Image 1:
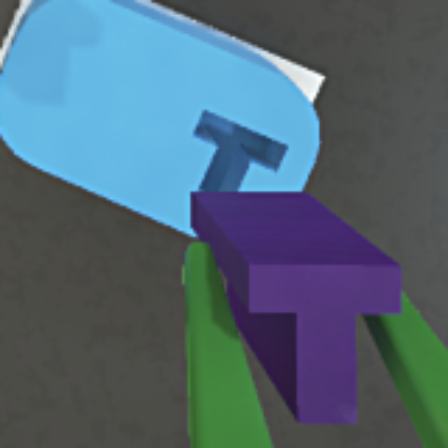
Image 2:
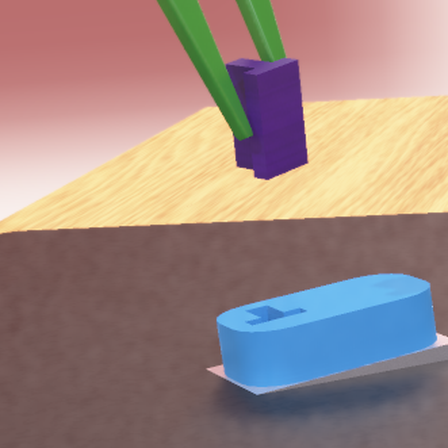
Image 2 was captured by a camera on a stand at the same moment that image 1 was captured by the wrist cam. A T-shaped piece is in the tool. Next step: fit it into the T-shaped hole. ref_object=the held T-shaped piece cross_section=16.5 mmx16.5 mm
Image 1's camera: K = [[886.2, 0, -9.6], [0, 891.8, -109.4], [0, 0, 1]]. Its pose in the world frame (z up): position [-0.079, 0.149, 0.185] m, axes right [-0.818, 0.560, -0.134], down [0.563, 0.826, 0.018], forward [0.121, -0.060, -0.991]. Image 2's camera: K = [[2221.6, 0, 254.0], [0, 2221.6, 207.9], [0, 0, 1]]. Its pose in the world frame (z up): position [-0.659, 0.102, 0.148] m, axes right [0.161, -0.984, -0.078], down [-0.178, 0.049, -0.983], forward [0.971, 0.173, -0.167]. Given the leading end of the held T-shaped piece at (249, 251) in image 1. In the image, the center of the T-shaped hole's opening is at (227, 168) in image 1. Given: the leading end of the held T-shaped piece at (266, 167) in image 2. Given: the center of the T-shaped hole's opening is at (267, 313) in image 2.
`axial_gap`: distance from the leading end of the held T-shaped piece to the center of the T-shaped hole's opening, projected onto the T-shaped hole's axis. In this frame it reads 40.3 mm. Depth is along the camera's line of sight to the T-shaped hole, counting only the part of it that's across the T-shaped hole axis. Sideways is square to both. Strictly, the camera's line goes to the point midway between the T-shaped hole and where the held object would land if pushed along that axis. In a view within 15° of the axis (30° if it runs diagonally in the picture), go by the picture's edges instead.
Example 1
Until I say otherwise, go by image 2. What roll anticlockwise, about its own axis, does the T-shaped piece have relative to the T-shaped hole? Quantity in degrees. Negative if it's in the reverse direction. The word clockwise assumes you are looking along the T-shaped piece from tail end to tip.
+23
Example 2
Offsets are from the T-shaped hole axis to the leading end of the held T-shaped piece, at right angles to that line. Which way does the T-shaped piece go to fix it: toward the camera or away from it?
Toward the camera, 1.6 mm.
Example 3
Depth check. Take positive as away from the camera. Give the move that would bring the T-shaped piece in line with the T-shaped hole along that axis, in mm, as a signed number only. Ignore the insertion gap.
-1.6
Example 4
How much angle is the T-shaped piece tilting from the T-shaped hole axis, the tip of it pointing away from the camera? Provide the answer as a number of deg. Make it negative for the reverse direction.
+7
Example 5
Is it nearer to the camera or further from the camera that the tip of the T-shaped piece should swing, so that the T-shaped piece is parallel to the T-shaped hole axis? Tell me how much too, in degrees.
7° nearer
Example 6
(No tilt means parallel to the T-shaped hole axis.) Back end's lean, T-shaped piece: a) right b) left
a
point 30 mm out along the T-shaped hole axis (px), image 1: (267, 239)
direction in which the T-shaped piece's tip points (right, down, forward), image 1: [0.01, 0.07, 1.00]
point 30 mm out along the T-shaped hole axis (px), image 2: (252, 208)
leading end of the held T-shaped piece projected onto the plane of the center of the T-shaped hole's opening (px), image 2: (287, 308)
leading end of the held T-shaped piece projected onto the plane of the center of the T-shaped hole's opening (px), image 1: (200, 153)
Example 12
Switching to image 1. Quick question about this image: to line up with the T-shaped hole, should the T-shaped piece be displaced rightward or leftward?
It should be displaced rightward.
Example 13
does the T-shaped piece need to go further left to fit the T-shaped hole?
no
